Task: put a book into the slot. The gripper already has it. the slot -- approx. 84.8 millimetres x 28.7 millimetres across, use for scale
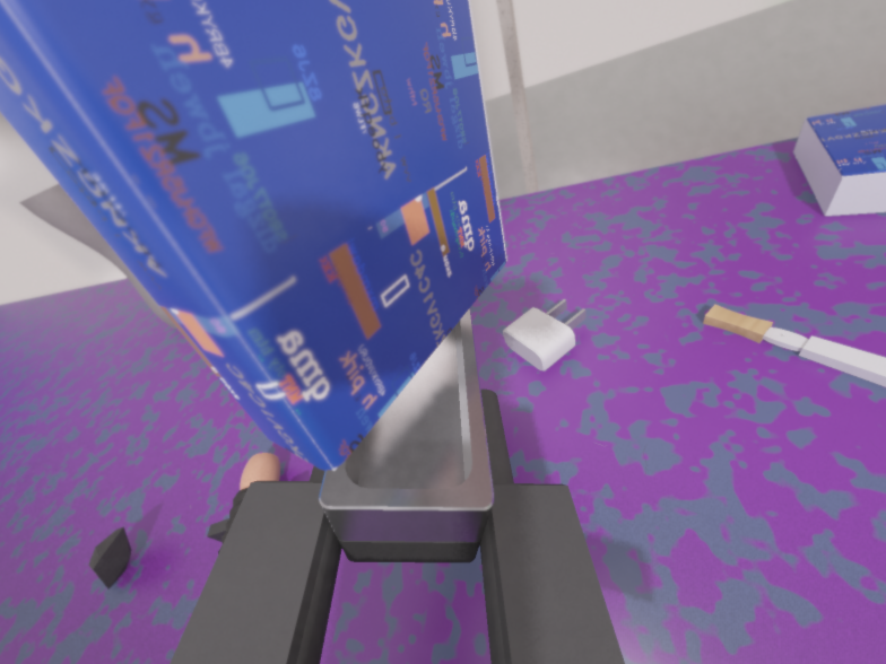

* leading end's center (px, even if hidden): [411, 329]
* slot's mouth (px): [415, 347]
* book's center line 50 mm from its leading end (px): [334, 111]
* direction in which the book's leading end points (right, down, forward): [0.24, 0.81, 0.54]
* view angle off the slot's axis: 45.0°
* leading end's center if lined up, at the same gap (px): [415, 310]
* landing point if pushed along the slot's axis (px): [412, 367]
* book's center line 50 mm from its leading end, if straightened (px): [404, 104]

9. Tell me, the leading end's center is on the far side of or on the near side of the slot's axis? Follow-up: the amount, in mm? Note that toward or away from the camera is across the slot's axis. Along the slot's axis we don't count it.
near side, 8.1 mm

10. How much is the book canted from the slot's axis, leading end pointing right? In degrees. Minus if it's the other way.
14.7

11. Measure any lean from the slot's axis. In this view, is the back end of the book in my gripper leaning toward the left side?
Yes

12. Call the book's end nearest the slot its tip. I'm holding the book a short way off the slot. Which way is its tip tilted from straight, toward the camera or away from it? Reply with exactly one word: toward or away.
toward

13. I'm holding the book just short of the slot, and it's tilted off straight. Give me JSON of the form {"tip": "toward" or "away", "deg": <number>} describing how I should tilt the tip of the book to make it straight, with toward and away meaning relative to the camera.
{"tip": "away", "deg": 8.1}

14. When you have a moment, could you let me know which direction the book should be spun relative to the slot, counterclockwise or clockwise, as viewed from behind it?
Counterclockwise

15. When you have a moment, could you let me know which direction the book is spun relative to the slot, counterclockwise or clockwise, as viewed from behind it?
Clockwise

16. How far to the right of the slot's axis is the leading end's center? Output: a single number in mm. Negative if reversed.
-1.0

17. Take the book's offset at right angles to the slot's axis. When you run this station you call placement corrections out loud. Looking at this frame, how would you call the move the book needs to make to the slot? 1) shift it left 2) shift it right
2
